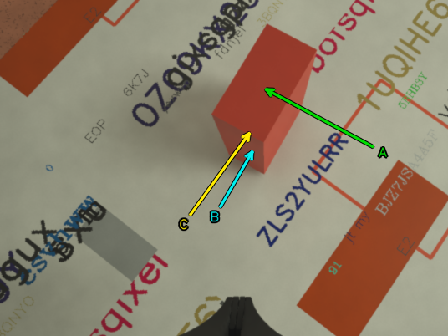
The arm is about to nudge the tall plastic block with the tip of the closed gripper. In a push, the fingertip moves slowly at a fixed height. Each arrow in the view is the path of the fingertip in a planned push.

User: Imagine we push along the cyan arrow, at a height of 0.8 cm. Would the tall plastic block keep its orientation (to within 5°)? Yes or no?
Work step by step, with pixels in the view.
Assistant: The push goes from [220, 206] to [252, 152].
In the view, it goes mostly up.
The center of mass is at [265, 111]. Projected to the push's height, it's at [265, 129].
The push's line passes through the center of mass.
Pushing up, through the center of mass, slides it with almost no turn.
Answer: Yes
